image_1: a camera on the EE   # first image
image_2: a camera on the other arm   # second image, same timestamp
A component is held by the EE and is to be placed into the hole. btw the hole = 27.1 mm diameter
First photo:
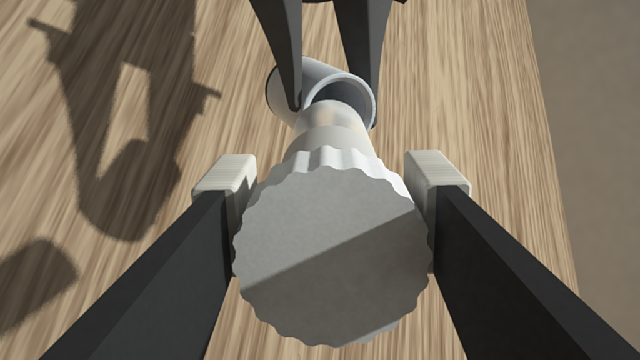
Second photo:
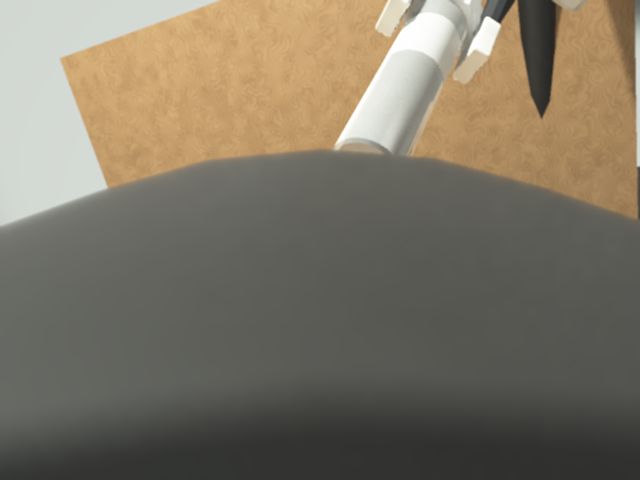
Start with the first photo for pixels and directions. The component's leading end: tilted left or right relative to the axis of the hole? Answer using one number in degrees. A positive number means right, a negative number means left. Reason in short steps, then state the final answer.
Leading end at (329, 135)
50 mm back along its center line: (330, 173)
If it were straight, that would be at (402, 187)
The difference has a component of 66.7 px left
At about 3.33 px/mm, that's 66.7 / 3.33 = 20.0 mm
Its tail end leans asin(20.0 / 50) = 24° that way, so its leading end points right
Answer: 24
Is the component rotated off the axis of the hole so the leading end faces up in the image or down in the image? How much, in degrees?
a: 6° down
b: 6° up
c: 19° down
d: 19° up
a
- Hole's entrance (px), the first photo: (339, 114)
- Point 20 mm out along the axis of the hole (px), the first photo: (362, 127)
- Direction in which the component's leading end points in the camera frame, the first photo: [0.02, -0.29, 0.96]
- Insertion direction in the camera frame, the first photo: [-0.39, -0.36, 0.85]
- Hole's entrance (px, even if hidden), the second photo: (322, 222)
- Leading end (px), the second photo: (365, 168)
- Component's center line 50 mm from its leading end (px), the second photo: (410, 80)
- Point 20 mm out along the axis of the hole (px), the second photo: (321, 170)
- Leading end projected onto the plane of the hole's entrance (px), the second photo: (369, 229)
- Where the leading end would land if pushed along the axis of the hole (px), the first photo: (304, 118)
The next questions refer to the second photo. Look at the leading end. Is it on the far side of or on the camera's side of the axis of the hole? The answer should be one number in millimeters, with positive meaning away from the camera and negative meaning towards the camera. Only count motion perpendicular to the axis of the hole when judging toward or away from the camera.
5.8
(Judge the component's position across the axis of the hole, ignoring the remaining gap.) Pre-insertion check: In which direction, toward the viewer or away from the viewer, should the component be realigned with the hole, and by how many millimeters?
Toward the viewer, 5.8 mm
